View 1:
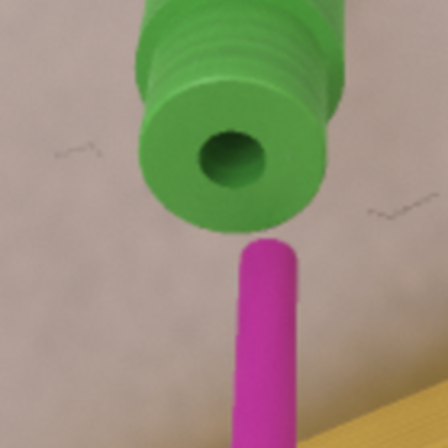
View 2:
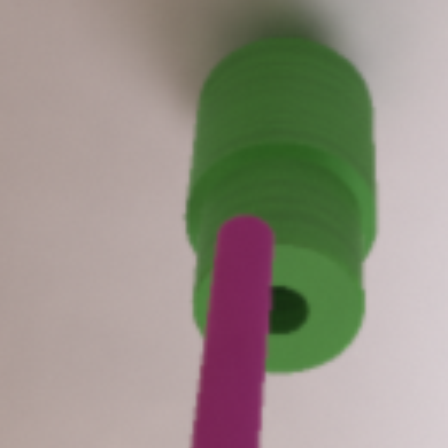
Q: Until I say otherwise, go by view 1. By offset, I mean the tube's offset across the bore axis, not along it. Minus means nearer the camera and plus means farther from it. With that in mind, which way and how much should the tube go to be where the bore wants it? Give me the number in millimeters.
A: -11.5 mm
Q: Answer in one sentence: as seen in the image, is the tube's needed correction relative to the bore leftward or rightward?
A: Its needed correction is leftward.
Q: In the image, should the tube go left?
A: Yes
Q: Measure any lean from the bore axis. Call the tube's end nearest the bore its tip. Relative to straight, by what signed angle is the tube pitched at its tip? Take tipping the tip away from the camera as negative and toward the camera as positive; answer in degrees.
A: +4°
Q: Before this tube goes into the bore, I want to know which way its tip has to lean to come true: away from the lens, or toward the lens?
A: Away from the lens
